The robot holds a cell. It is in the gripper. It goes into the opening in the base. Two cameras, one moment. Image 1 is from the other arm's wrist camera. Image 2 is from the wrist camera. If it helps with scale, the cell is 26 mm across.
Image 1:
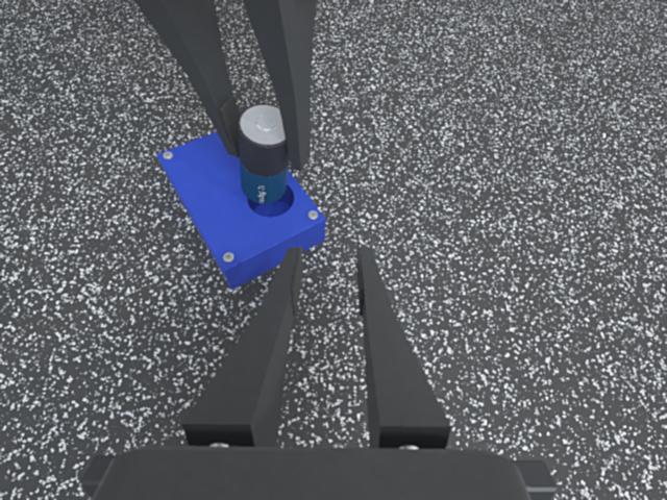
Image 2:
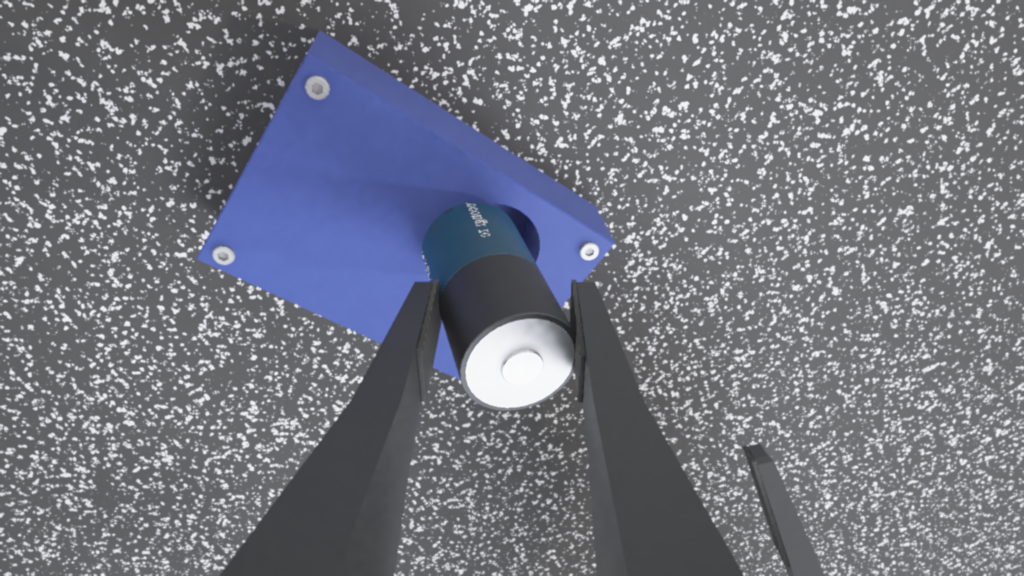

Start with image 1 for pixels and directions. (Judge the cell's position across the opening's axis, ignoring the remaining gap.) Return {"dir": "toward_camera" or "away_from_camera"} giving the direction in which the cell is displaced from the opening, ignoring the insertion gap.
{"dir": "away_from_camera"}

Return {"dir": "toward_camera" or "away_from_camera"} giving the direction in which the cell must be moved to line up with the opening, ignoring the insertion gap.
{"dir": "toward_camera"}

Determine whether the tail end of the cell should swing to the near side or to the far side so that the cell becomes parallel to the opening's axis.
far side

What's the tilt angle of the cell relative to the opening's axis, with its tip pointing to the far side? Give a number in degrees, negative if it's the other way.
+6

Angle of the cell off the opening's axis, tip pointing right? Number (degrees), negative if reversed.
-6

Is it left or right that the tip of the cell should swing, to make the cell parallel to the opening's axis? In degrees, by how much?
6° right
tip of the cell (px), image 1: x=263, y=184
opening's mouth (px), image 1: x=270, y=197
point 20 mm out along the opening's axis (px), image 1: x=267, y=175
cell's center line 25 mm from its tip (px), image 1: x=264, y=157
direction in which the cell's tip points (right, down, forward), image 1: [-0.19, 0.41, 0.89]
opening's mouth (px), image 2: x=491, y=248
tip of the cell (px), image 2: x=470, y=245
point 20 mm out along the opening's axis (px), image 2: x=498, y=287
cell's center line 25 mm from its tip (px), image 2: x=492, y=298
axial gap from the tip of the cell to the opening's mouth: 5 mm
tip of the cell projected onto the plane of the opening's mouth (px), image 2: x=469, y=237
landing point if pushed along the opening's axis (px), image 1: x=264, y=189

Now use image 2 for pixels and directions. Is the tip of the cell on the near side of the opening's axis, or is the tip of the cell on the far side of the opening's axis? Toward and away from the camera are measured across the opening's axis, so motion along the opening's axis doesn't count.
near side
